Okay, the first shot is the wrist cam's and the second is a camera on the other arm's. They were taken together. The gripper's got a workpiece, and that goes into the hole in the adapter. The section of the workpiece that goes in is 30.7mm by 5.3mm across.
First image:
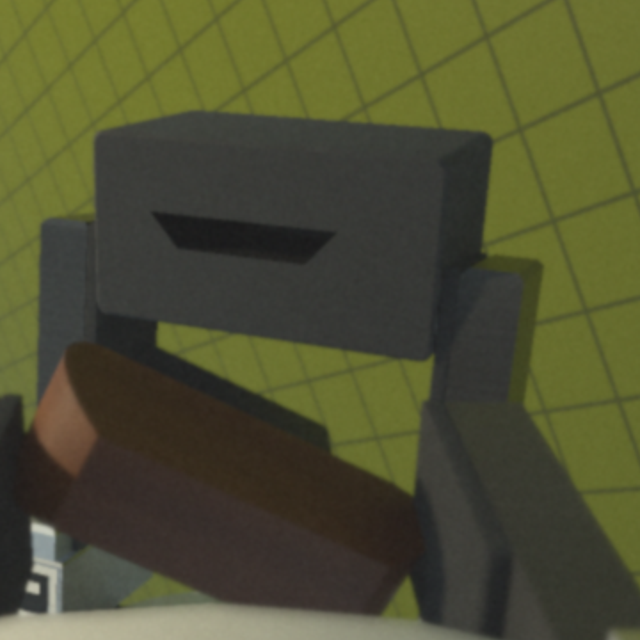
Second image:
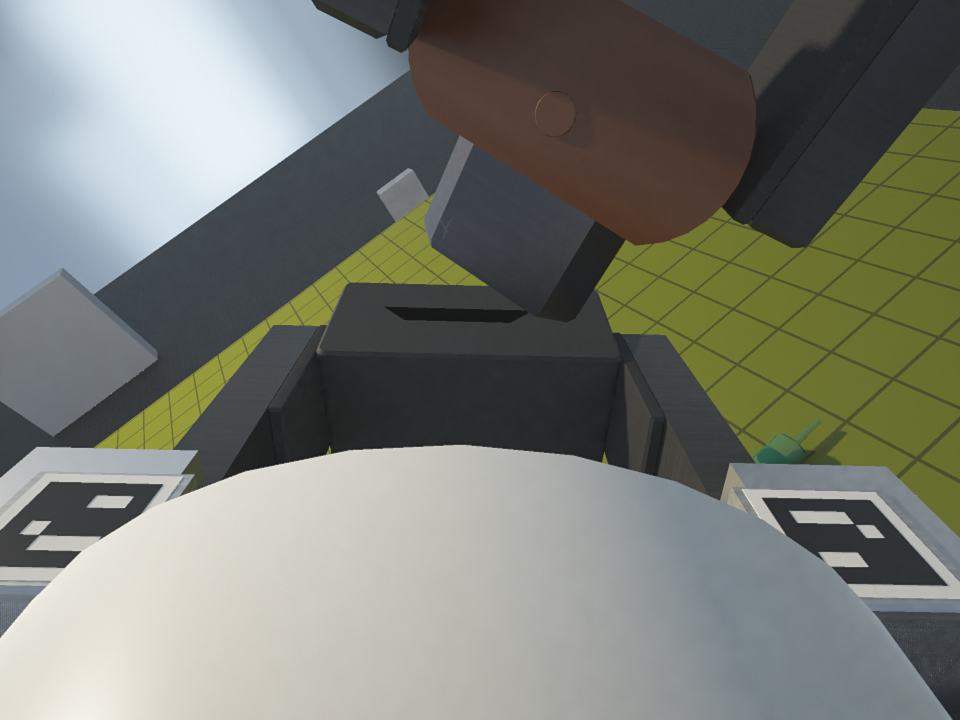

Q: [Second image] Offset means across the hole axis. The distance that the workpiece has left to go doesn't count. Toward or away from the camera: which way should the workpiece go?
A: Away from the camera

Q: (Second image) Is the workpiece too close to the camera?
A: Yes.

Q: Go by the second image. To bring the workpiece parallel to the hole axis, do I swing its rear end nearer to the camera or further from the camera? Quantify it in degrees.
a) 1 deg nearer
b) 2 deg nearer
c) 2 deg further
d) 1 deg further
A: c

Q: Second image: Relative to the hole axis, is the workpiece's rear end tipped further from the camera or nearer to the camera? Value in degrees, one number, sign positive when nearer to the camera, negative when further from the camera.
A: 2

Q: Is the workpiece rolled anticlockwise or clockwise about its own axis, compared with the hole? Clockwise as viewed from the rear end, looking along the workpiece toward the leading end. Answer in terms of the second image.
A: clockwise

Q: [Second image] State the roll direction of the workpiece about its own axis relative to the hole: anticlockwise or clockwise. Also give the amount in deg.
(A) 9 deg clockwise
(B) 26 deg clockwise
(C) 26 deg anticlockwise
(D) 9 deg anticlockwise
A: B

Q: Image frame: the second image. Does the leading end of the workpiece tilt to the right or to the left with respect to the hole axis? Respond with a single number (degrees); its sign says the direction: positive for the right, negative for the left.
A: -23

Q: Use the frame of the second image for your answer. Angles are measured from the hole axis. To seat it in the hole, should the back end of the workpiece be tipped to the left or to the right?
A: left
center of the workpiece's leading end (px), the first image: (224, 396)
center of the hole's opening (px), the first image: (240, 239)
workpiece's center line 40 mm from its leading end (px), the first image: (222, 539)
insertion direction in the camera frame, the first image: [0.38, -0.33, 0.87]
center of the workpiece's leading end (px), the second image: (488, 277)
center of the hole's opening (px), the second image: (457, 314)
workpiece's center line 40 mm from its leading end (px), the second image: (621, 22)
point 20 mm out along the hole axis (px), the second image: (458, 220)
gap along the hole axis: 0.0174 m
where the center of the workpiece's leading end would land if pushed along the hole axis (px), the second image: (484, 366)
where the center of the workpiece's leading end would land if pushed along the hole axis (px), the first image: (268, 359)
